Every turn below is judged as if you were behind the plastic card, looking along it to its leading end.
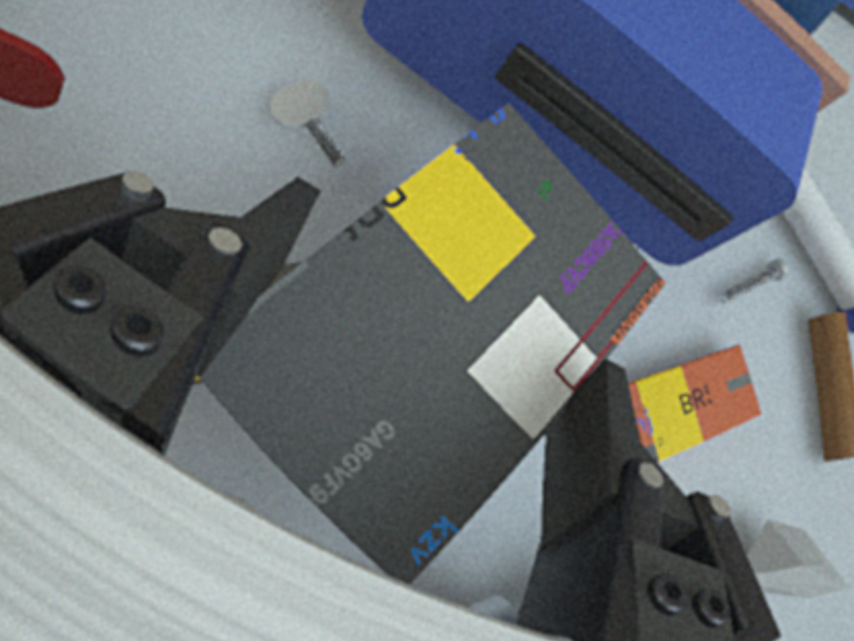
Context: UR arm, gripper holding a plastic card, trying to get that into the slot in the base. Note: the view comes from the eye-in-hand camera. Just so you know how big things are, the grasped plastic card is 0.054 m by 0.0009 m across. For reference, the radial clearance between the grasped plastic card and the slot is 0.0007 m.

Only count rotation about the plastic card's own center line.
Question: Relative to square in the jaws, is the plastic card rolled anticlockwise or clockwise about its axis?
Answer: clockwise
